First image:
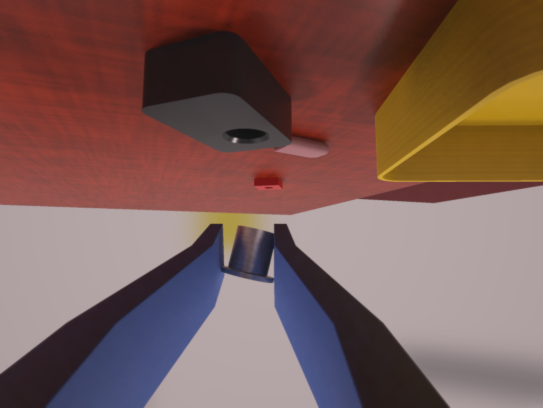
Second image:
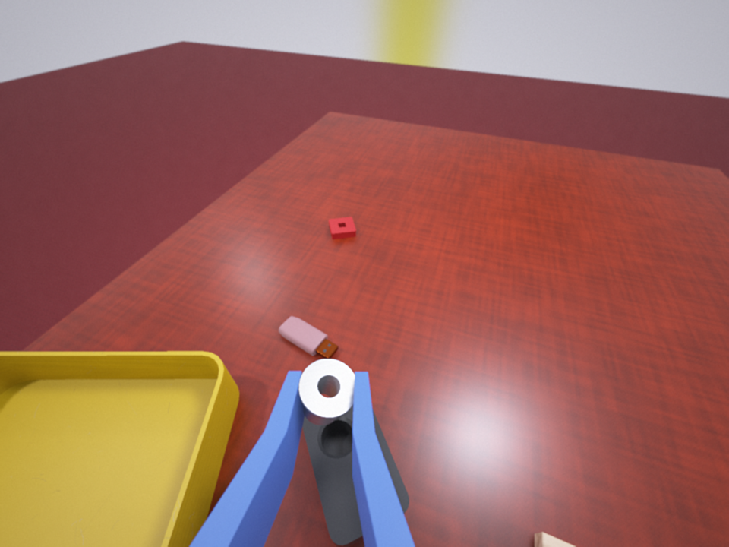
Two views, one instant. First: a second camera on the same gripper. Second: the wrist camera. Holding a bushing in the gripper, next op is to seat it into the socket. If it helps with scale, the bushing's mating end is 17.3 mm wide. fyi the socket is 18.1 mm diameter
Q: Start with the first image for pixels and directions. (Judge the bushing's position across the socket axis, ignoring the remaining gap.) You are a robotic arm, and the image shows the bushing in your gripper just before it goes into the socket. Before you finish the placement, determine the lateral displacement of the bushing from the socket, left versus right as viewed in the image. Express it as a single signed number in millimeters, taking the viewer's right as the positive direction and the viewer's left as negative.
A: +5 mm

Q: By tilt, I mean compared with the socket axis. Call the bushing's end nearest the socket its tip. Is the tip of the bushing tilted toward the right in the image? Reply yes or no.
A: yes

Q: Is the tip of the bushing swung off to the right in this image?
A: Yes.
